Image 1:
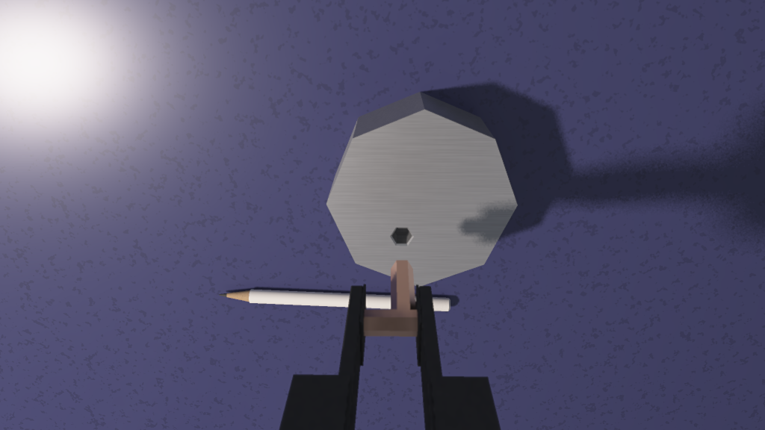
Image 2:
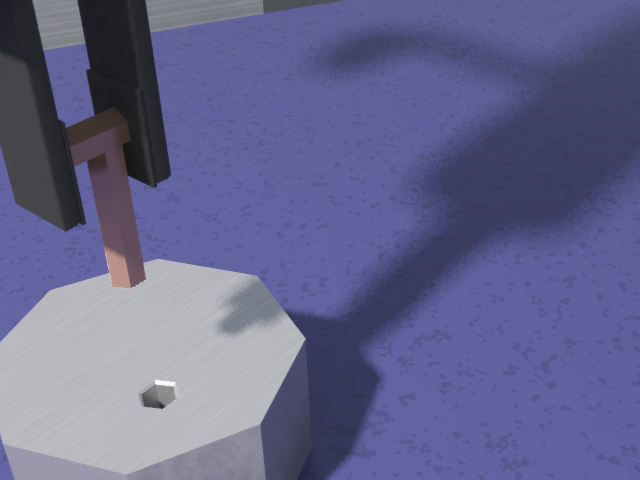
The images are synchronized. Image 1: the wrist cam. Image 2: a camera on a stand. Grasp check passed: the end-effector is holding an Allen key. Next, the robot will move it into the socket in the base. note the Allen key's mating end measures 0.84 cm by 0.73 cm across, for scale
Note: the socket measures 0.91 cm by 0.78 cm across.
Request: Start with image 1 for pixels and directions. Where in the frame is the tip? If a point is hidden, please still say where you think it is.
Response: (401, 267)
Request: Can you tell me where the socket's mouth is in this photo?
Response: (401, 236)
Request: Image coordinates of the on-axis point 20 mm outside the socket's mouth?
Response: (402, 258)
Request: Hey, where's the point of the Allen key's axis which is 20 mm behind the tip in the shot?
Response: (402, 296)
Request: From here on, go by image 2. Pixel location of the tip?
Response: (128, 279)
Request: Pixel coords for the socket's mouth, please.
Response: (158, 394)
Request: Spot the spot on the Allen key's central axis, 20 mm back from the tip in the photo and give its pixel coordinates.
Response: (113, 201)
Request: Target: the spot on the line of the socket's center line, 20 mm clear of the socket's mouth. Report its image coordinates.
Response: (146, 329)
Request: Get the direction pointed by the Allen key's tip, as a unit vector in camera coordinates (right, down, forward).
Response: [0.04, 0.83, 0.55]
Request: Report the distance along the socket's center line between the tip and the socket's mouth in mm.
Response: 32.9 mm
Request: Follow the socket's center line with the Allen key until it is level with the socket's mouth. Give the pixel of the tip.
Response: (149, 390)
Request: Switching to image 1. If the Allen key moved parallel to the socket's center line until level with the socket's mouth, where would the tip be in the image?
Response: (400, 231)
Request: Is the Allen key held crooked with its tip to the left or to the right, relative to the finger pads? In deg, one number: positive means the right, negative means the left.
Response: 0
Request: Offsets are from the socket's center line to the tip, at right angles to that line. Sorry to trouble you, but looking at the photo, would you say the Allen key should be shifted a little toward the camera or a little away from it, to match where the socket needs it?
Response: away
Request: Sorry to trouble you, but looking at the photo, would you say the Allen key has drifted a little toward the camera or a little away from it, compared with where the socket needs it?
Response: toward
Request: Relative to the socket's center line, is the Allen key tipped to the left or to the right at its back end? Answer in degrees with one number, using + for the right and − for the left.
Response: 0
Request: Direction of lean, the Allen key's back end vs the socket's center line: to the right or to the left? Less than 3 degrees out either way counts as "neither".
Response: neither
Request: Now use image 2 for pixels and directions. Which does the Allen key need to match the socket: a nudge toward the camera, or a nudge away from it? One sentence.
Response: It needs a nudge toward the camera.
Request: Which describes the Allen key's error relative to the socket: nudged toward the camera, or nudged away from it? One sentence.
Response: It's nudged away from the camera.
